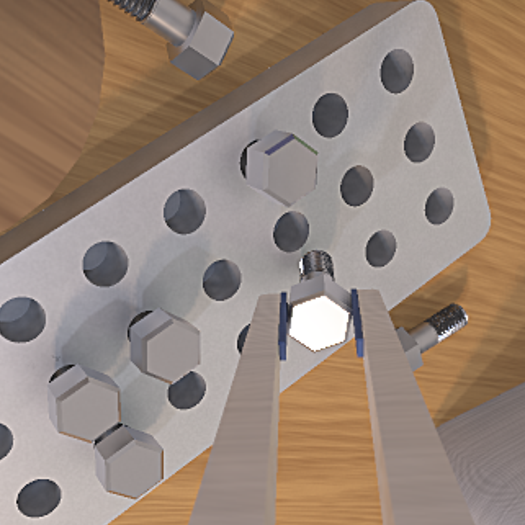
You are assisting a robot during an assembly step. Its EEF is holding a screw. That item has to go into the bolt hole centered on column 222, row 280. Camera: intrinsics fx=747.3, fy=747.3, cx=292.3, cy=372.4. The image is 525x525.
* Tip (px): [316, 264]
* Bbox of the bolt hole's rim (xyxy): [202, 259, 241, 300]
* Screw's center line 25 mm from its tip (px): [318, 317]
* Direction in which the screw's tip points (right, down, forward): [0.01, -0.54, 0.84]
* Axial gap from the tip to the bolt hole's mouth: 4 mm
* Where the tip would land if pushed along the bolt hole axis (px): [308, 261]
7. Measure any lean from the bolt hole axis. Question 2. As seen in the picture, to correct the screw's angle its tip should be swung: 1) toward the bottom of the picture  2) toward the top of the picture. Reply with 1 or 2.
1
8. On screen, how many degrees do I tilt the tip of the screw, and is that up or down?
23°, down
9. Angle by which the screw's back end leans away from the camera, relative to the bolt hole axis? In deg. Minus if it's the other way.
-22
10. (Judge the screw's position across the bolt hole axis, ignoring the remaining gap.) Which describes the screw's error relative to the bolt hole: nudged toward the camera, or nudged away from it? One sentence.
It's nudged away from the camera.
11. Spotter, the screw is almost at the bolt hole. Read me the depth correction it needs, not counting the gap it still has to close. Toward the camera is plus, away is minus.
+18 mm
